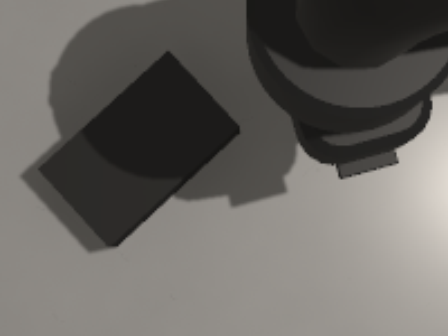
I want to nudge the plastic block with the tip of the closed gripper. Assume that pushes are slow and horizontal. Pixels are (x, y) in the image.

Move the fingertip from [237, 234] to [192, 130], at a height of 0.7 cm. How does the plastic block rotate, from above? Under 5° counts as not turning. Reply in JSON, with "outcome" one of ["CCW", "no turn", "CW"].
{"outcome": "CCW"}
